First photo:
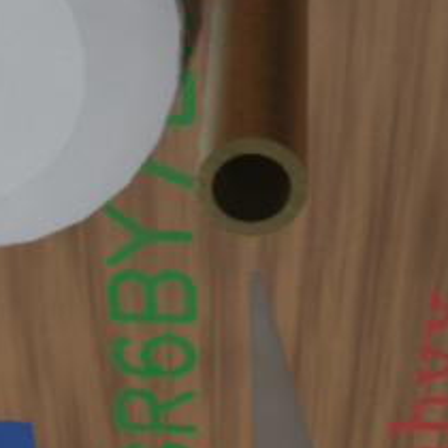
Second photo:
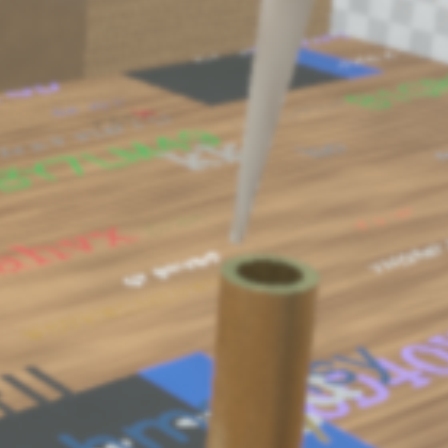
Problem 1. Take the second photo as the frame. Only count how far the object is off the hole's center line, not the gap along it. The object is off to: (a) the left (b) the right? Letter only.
a

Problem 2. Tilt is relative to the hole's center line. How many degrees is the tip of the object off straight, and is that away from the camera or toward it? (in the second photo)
2.5°, away from the camera

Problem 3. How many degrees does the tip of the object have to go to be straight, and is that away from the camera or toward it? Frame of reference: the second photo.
2.5°, toward the camera

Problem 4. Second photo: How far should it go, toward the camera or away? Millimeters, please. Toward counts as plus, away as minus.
-6.0 mm

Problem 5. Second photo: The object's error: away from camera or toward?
Toward the camera.

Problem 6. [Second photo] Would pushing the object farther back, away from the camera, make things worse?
No

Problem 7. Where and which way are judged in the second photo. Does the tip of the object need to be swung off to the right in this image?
Yes.

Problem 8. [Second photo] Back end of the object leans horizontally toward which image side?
Right
